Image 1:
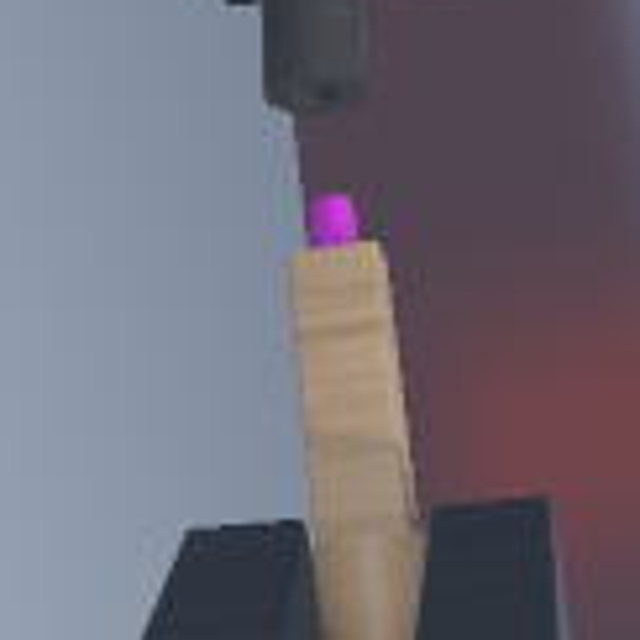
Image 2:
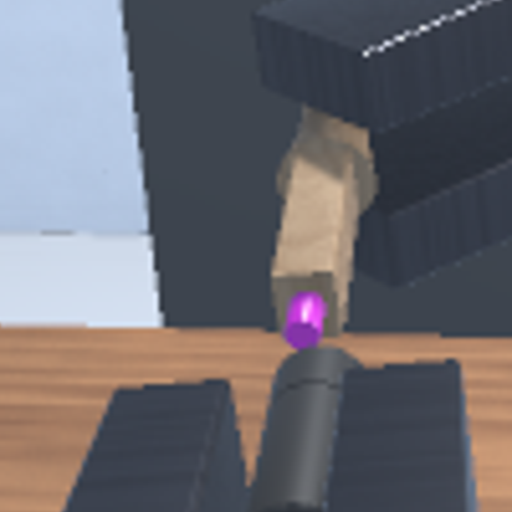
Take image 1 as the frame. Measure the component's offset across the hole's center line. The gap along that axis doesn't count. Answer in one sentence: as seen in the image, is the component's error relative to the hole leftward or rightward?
Its error is rightward.
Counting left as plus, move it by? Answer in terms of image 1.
1 mm
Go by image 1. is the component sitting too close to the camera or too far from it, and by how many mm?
too far from the camera, 3 mm
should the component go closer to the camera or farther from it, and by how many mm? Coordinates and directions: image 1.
closer to the camera, 3 mm
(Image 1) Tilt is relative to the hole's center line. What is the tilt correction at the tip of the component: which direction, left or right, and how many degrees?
Right, 4°
